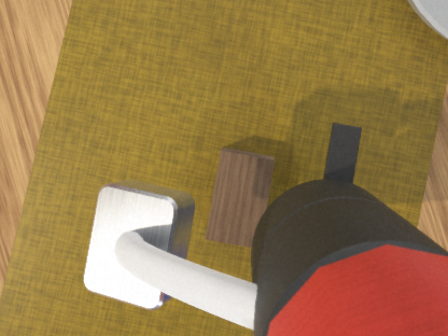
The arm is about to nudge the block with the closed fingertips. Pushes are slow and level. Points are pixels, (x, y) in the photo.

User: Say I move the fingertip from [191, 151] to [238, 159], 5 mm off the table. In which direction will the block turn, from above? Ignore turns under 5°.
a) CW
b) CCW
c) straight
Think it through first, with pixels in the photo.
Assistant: In the photo, it goes mostly right.
The center of mass is at [240, 196].
The push's line passes above the center of mass.
Pushing right, above the center of mass, turns it clockwise.
Answer: a
